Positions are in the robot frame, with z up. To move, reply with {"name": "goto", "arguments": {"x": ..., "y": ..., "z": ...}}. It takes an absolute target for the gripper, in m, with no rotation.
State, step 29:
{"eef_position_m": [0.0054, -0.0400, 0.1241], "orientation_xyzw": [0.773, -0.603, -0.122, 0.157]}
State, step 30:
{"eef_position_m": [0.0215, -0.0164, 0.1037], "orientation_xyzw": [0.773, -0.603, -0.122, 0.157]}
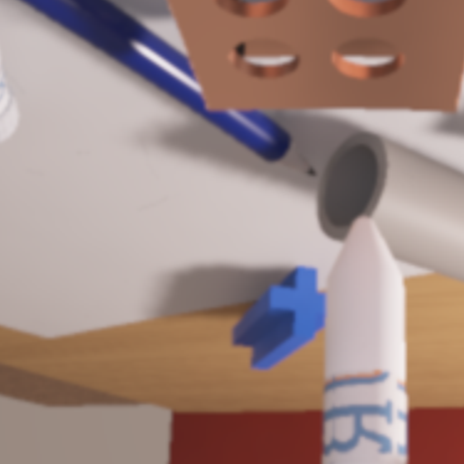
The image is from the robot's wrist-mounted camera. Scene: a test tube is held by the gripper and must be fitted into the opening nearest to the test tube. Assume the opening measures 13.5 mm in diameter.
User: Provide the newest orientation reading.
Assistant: [0.773, -0.603, -0.122, 0.157]
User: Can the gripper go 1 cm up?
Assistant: {"name": "goto", "arguments": {"x": 0.0215, "y": -0.0164, "z": 0.1137}}
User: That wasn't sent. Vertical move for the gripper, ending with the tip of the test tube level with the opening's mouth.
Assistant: {"name": "goto", "arguments": {"x": 0.0215, "y": -0.0164, "z": 0.0692}}
